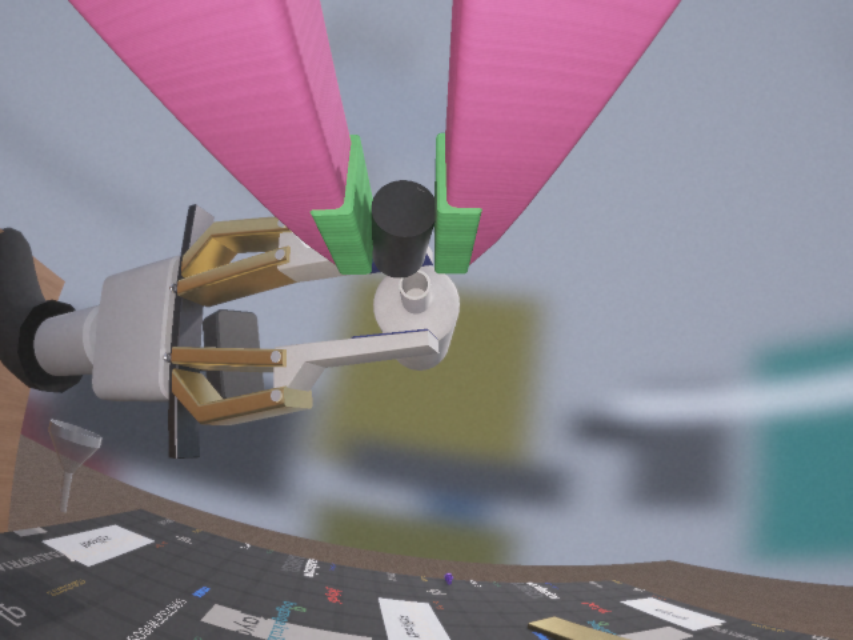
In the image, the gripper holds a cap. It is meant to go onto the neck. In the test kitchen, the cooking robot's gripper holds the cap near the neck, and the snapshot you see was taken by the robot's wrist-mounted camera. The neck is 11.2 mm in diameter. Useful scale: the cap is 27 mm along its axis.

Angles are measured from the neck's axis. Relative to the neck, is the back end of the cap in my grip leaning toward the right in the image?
Yes
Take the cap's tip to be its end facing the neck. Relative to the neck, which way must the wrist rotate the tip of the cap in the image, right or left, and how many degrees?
Right, 6 degrees
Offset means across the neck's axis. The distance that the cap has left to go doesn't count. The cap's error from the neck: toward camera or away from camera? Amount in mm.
Away from camera, 1.8 mm.
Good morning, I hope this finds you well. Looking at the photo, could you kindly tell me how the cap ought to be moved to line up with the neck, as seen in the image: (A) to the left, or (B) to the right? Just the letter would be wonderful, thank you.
B
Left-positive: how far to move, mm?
-3.9 mm
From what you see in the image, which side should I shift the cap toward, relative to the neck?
The right
